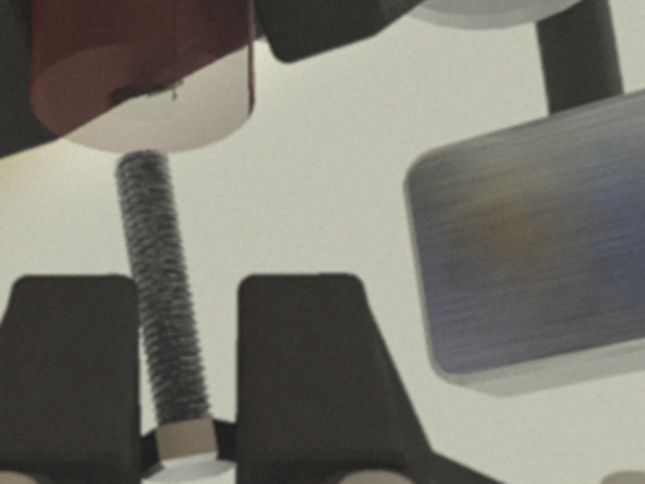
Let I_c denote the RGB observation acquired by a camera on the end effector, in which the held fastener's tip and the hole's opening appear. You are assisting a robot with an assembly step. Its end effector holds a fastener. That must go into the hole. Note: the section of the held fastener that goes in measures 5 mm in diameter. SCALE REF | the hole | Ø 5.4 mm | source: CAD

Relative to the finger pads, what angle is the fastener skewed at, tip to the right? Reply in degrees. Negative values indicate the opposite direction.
-9
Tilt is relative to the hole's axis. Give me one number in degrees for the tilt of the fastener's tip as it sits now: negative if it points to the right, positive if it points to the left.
+9°
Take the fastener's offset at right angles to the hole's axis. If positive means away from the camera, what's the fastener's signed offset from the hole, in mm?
+3.5 mm
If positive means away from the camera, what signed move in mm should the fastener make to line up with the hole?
-3.5 mm
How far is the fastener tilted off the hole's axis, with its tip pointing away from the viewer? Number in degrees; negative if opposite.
-3
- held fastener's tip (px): (140, 161)
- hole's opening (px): (142, 103)
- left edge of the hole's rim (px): (111, 102)
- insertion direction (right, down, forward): [0.00, -0.95, 0.31]
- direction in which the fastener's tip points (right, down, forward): [-0.16, -0.96, 0.25]
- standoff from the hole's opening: 3.6 mm
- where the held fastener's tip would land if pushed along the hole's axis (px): (140, 123)
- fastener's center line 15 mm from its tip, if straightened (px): (139, 325)
